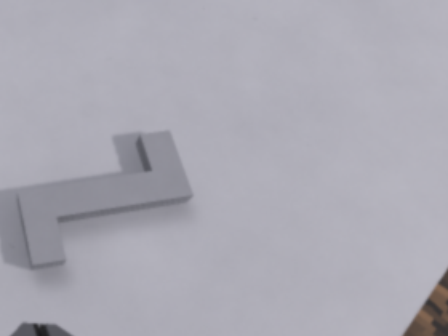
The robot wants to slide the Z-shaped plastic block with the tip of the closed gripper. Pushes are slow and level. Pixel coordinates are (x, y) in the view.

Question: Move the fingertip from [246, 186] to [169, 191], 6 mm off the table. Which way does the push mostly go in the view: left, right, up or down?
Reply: left

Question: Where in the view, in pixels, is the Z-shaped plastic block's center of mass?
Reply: [103, 197]

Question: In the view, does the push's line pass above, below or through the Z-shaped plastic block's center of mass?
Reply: Through it

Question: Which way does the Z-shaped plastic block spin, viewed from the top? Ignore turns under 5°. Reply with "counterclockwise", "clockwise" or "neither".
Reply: neither
